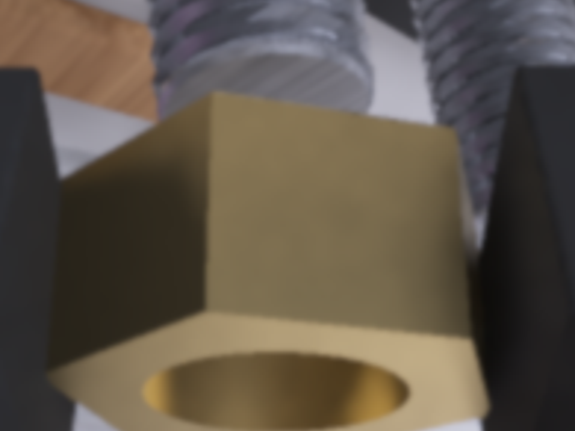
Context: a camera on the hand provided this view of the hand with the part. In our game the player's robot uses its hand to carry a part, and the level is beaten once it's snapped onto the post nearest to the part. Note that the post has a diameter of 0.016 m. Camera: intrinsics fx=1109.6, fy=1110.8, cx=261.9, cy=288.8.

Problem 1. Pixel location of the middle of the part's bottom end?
(277, 204)
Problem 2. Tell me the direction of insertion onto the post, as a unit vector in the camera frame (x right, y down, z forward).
[-0.09, -0.92, 0.37]
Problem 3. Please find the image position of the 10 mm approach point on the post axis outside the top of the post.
(280, 241)
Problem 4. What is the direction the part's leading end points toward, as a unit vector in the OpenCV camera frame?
[0.01, -0.92, 0.39]
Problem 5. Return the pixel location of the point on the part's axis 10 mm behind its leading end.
(276, 343)
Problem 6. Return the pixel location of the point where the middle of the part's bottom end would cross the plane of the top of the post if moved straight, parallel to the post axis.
(266, 112)
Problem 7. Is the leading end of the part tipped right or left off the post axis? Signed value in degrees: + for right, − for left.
6
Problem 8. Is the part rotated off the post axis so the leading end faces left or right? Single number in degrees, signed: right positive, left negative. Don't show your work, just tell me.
6
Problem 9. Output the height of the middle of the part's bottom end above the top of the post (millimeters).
7.3
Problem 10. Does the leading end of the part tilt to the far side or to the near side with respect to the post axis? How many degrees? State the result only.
1 deg to the far side
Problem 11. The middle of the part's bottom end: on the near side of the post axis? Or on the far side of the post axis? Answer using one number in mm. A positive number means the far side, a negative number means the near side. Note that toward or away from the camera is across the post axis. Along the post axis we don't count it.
0.0
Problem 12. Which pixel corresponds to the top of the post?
(266, 112)
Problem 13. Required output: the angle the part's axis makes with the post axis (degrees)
6
